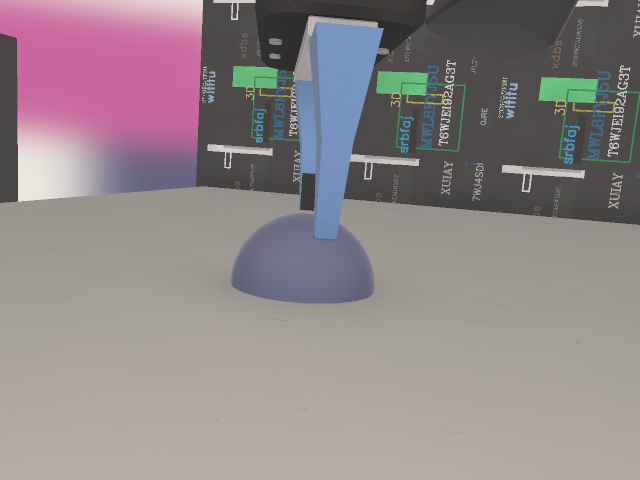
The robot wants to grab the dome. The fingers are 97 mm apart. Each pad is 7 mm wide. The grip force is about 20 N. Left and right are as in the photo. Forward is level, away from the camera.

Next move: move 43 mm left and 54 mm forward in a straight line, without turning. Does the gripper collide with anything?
No.
